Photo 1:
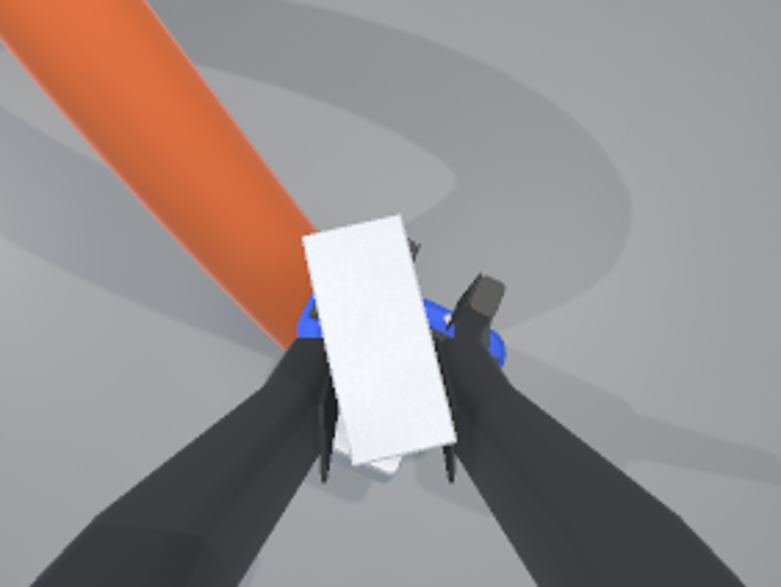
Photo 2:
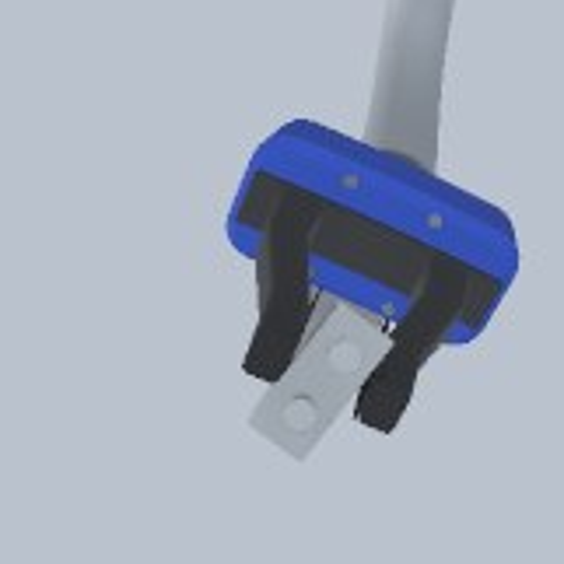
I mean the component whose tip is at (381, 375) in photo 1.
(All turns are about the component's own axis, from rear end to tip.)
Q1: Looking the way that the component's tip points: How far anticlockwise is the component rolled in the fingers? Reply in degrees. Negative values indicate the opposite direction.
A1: 13
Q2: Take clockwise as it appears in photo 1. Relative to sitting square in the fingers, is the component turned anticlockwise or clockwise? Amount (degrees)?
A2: Anticlockwise, 13 degrees
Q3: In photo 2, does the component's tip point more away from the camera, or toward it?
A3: Toward
